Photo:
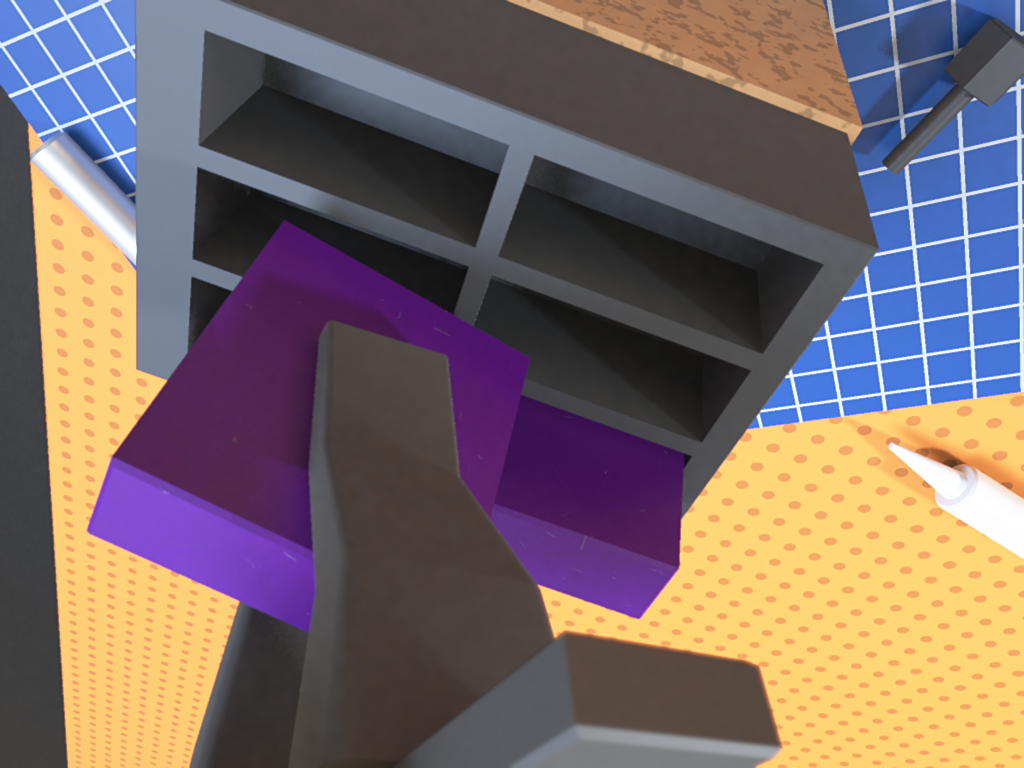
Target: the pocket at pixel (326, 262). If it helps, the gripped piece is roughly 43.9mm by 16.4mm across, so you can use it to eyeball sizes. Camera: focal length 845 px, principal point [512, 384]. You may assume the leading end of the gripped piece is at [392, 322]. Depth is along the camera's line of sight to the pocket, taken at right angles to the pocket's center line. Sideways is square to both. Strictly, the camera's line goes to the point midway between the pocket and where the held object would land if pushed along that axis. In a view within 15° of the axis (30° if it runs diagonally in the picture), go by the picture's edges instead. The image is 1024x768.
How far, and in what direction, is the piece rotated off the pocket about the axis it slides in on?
12.5 degrees clockwise
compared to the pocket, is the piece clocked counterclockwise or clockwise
clockwise
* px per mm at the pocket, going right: 6.1
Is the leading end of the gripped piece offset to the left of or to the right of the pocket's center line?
right
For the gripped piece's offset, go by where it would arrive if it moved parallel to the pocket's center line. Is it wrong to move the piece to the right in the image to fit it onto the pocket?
Yes
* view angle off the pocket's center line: 39.4 degrees
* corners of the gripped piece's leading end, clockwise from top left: [288, 223], [525, 356], [482, 408], [259, 288]
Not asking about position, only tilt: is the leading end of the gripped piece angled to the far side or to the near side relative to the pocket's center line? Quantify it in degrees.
near side, 0.5 degrees
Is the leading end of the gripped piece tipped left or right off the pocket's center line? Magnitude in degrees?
left, 0.8 degrees
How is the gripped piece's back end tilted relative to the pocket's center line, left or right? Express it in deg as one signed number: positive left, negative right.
-0.8
